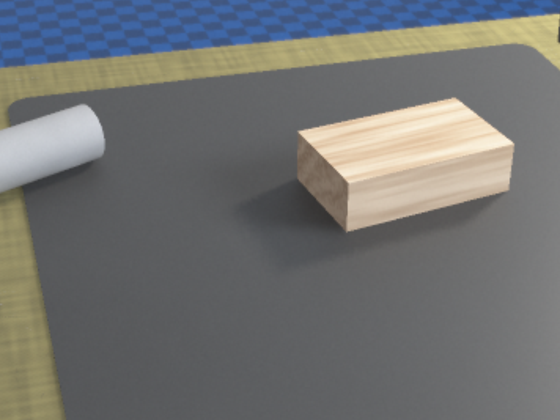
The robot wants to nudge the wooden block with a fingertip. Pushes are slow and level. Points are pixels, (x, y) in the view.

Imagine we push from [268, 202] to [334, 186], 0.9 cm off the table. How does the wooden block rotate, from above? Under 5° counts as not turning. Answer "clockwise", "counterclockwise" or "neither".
neither
